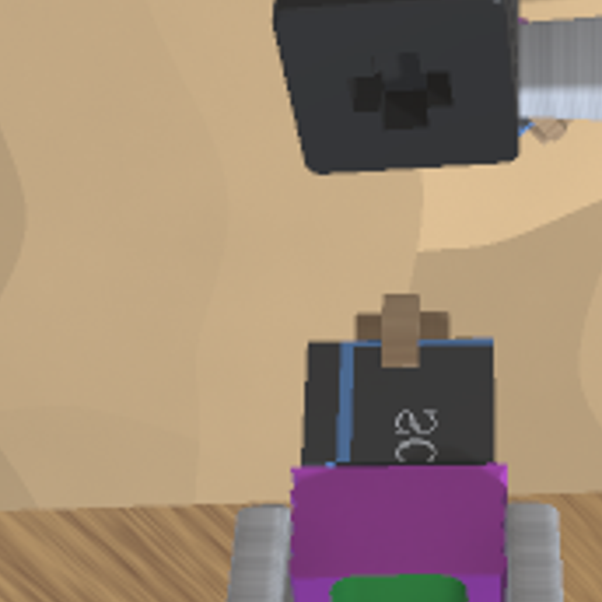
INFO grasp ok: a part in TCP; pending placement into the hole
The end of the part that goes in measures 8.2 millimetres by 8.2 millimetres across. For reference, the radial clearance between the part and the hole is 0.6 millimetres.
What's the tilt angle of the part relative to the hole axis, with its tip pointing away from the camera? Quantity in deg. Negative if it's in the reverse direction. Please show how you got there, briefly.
If it were straight, the part would be seen about 50° from end-on
It's seen about 50° from end-on
Its rear end leans 50 - 50 = 0°
Answer: 0
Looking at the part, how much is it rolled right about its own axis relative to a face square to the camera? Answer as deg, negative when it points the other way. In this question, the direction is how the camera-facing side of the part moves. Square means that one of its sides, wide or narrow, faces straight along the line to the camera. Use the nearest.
-3
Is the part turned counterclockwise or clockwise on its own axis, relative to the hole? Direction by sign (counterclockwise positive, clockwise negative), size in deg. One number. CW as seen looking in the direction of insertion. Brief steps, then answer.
Across its tip, its midline runs from (359, 323) to (447, 322)
Matched to the hole, that would run from (359, 326) to (447, 320)
So it's rolled about 4° clockwise
Answer: -4
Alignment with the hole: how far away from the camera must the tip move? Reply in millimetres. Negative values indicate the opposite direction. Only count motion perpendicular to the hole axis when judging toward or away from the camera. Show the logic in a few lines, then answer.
Tip at (403, 323), hole at (400, 92)
Gap along the axis ≈ 21.5 mm
Pushed straight in, it lands at (410, 148)
Its miss has a component of 55.7 px away from the camera
Scale that way ≈ 7.78 px/mm
Offset = 55.7 / 7.78 = 7.2 mm
Answer: -7.2
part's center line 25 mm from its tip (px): (399, 561)
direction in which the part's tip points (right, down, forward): [0.01, -0.81, 0.58]
